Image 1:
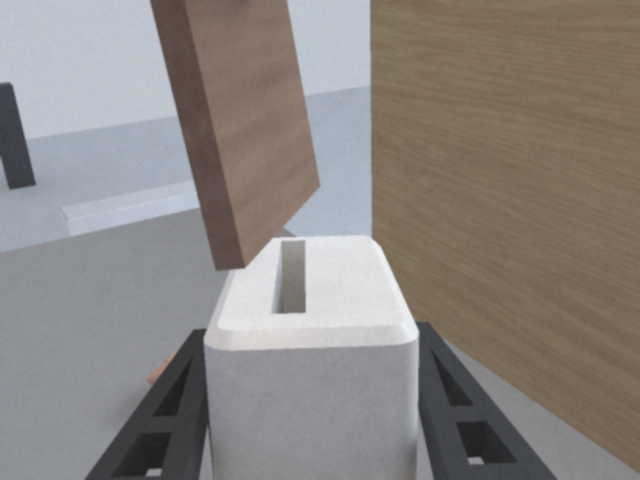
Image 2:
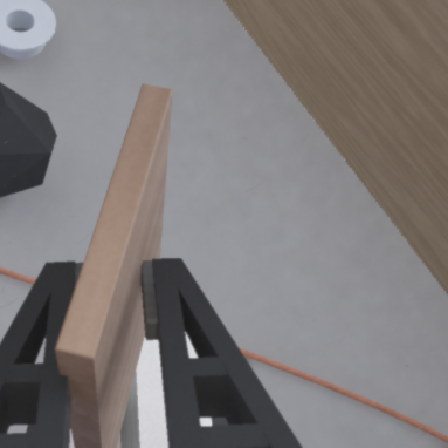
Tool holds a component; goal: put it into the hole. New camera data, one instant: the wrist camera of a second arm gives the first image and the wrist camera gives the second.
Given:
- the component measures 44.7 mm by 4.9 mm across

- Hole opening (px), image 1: (291, 270)
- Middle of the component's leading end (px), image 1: (277, 222)
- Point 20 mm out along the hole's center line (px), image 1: (287, 163)
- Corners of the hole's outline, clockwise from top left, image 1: (280, 240), (305, 240), (305, 313), (270, 314)
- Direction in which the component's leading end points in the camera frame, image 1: [0.17, 0.93, 0.31]
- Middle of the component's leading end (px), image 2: (122, 376)
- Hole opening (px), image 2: (125, 384)
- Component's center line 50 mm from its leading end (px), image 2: (121, 259)
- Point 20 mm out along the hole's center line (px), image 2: (139, 343)
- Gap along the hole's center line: 10 mm
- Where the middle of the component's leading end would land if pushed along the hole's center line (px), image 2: (116, 395)
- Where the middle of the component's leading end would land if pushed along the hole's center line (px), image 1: (279, 274)
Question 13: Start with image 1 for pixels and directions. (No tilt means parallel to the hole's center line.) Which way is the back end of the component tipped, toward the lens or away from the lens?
Toward the lens
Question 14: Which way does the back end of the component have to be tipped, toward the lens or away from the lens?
Away from the lens
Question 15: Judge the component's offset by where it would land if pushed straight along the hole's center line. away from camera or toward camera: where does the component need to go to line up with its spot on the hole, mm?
away from camera, 2 mm
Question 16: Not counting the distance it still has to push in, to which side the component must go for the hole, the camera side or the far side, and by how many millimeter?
To the far side, 2 mm.
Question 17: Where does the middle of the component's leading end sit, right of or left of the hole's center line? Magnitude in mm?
Left, 2 mm
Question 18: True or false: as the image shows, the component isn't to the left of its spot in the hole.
False
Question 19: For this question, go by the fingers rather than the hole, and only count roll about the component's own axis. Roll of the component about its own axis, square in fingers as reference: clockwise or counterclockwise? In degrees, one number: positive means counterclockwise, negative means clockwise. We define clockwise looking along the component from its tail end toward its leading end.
-16
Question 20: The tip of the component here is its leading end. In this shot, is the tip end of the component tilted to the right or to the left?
It's tilted to the right.
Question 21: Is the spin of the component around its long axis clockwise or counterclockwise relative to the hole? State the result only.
Clockwise
